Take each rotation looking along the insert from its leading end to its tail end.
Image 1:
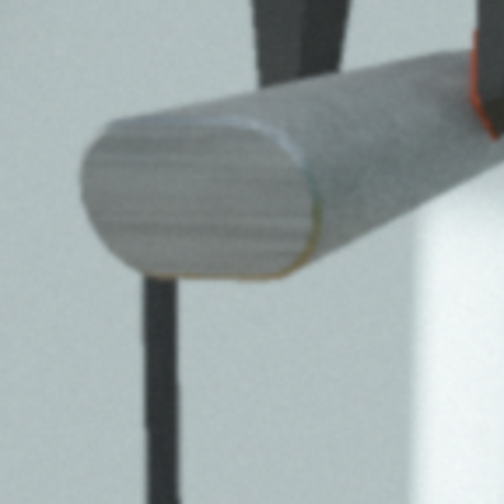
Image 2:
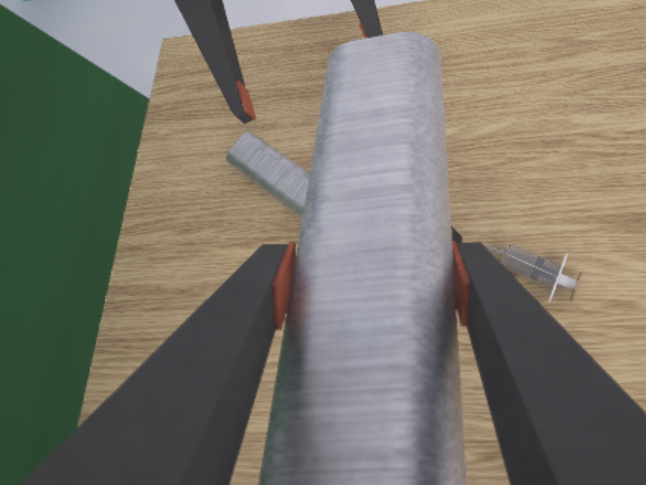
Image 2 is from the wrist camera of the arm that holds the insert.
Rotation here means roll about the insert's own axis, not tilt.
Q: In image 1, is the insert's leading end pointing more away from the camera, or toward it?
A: toward
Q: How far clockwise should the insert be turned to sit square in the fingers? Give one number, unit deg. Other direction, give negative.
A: -16
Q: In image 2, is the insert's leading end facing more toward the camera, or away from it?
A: away
